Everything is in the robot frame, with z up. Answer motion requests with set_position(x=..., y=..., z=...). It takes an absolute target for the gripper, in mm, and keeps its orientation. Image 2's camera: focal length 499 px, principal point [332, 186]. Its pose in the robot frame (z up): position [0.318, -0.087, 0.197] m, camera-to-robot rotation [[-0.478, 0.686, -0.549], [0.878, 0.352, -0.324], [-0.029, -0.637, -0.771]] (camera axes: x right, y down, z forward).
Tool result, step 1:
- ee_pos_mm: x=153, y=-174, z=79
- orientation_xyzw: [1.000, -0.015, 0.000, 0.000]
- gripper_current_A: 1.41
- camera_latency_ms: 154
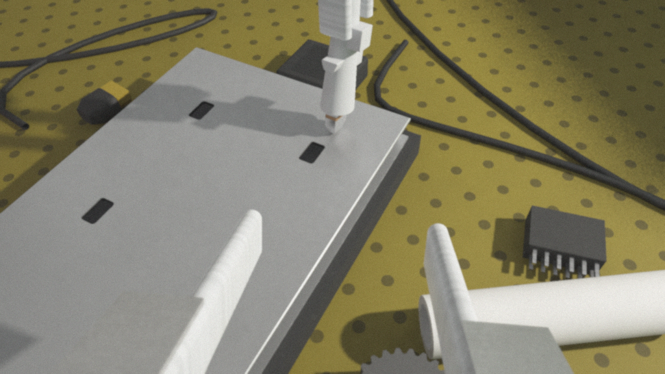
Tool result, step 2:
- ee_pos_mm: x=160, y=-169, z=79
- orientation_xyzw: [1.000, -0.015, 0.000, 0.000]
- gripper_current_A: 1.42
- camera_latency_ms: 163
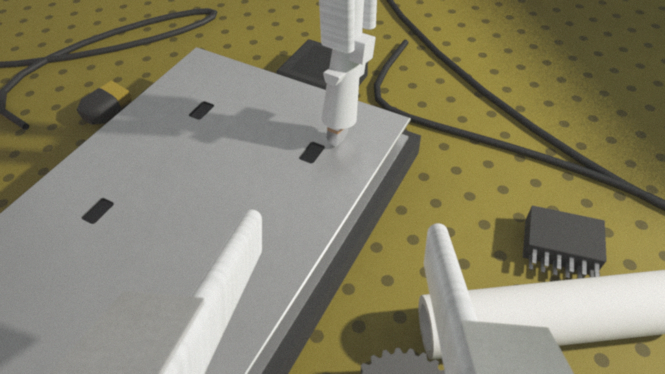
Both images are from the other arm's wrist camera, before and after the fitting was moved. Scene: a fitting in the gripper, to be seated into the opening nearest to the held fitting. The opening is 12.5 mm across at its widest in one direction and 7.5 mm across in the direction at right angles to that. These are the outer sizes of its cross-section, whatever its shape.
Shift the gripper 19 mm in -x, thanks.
set_position(x=141, y=-169, z=79)
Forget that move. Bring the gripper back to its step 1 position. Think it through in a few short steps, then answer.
Now at x=160, y=-169, z=79
Move by x=-7, y=-5, z=0
x: 160 - 7 = 153
y: -169 - 5 = -174
z: 79 + 0 = 79
Final answer: set_position(x=153, y=-174, z=79)
